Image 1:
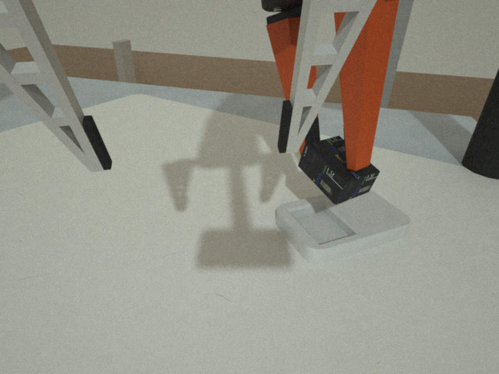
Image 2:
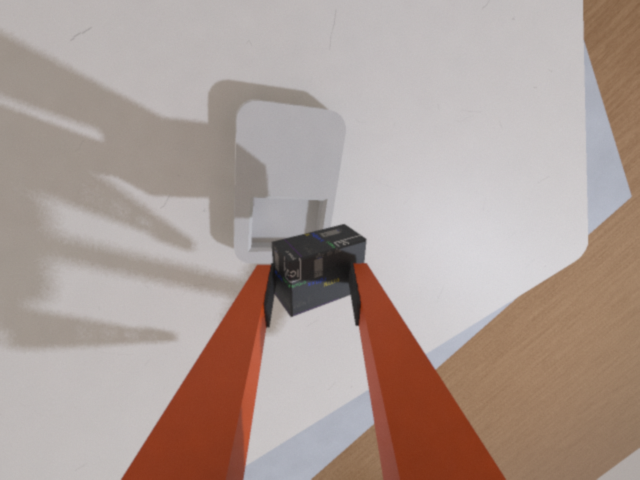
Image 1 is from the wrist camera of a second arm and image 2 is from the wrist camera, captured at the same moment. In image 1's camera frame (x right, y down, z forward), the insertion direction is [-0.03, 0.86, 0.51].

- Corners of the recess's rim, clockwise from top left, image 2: [253, 198], [324, 201], [317, 248], [251, 249]
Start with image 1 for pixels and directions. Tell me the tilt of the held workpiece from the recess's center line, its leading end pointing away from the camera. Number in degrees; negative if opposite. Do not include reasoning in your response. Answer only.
11
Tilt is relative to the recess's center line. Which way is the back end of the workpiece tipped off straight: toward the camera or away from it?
The back end is tipped toward the camera.
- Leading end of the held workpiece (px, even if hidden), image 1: [332, 179]
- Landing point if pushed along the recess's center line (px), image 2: [294, 227]
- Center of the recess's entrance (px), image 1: [322, 220]
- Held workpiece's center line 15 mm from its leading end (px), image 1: [339, 163]
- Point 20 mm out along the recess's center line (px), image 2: [293, 239]
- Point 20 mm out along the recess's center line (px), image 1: [325, 199]
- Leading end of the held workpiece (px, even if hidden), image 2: [309, 258]
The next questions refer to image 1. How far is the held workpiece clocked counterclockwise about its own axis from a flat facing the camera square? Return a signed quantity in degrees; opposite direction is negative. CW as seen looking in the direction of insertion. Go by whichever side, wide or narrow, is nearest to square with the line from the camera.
-35
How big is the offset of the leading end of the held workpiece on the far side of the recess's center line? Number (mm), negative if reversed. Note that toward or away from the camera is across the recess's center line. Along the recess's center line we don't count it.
-4
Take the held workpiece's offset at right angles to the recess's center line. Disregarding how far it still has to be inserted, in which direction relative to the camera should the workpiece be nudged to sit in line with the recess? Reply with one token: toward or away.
away
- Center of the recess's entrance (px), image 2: [287, 225]
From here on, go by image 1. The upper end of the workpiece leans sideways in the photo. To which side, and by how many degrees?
Right, 10°
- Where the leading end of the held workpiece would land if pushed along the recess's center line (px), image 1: [323, 224]
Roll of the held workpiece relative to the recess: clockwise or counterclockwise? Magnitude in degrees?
Counterclockwise, 8°
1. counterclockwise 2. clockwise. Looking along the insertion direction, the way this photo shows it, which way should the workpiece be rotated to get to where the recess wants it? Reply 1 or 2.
2
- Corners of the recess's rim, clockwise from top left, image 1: [289, 210], [323, 202], [357, 231], [319, 242]
